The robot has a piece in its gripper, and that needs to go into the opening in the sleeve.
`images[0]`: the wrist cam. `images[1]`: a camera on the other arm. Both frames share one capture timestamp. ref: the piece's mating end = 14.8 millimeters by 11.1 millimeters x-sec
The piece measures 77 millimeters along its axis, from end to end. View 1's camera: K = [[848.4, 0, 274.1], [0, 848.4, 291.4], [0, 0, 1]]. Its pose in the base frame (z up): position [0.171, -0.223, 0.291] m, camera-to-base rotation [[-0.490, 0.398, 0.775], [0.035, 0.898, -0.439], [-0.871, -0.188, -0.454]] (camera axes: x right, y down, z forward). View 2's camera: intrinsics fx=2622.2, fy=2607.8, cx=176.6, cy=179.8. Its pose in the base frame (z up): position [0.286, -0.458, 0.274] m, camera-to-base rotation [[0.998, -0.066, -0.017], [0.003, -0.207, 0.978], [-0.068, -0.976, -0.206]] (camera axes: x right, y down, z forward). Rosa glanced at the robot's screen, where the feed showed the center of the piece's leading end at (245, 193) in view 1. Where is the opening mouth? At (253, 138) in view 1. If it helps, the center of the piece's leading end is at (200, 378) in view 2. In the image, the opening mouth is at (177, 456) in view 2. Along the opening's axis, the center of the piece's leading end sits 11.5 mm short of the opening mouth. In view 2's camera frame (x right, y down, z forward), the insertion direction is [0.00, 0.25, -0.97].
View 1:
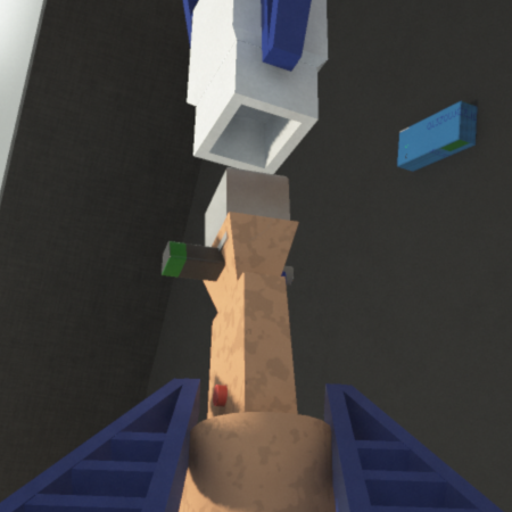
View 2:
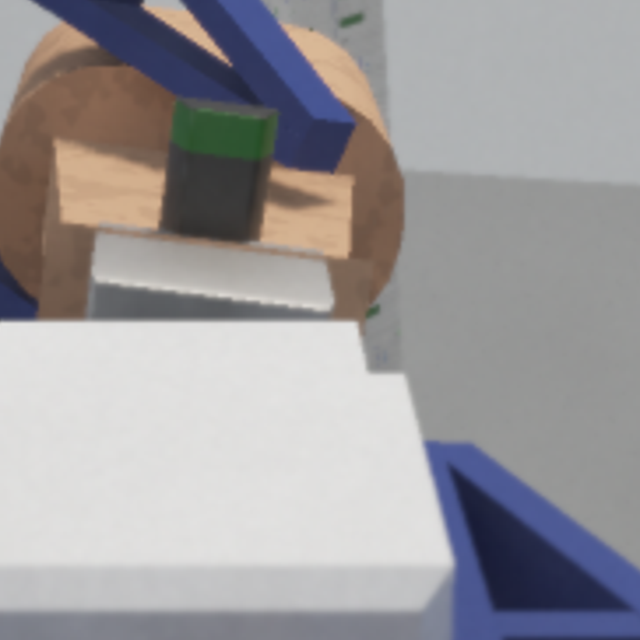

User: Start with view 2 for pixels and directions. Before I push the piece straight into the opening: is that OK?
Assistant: No. Swing the piece's tail end 2° to the near side, pivoting on its tip. Roll it 7° clockwise, as seen from its tail end. Shift the piece 1 mm left and 1 mm to the far side. Then guide it straight in.
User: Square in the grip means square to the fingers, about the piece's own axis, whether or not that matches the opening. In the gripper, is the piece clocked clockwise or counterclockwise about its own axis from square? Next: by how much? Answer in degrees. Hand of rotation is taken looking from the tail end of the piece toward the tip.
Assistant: clockwise, 17°
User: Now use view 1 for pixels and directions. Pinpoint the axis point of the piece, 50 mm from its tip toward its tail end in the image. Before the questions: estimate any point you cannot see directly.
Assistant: (249, 470)
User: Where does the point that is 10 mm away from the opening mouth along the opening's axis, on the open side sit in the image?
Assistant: (252, 183)
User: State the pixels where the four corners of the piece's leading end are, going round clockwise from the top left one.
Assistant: (227, 166), (286, 176), (262, 217), (207, 209)
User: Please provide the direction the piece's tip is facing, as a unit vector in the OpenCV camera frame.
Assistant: [-0.03, -0.90, 0.44]
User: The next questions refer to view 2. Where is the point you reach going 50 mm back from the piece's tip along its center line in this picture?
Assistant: (196, 195)
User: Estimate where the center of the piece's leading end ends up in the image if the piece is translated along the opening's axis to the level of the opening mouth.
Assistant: (202, 444)
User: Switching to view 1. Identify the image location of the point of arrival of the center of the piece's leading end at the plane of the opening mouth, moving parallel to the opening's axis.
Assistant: (247, 141)
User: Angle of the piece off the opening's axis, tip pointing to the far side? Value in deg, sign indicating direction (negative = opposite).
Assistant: -1
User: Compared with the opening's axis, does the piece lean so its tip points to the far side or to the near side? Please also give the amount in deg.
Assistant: near side, 1°
